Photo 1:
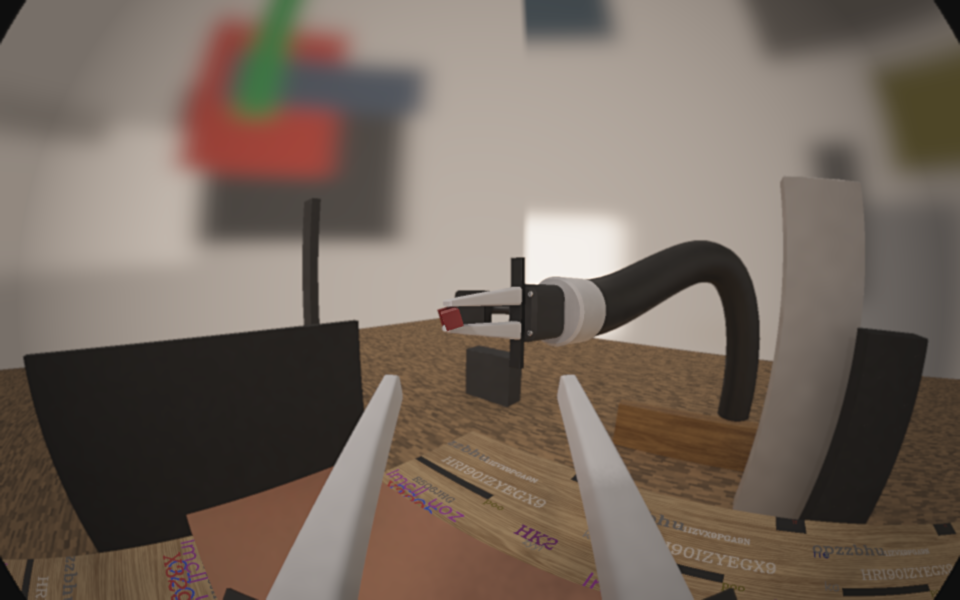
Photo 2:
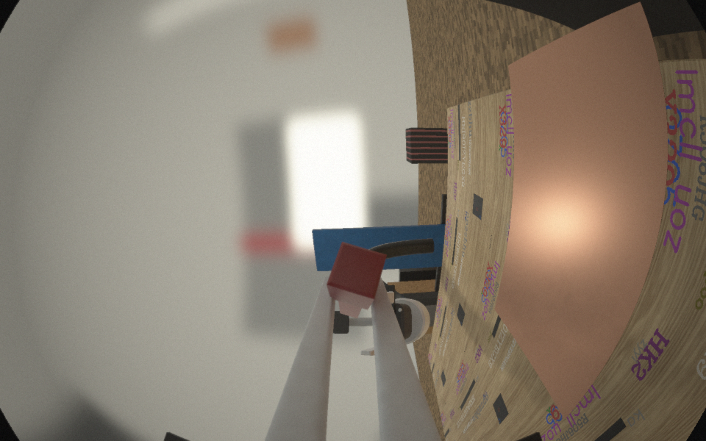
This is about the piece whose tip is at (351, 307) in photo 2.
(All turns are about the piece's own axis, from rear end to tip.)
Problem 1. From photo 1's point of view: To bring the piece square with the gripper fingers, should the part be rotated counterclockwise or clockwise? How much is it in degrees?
clockwise, 17.4 deg
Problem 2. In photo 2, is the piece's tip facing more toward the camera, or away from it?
away
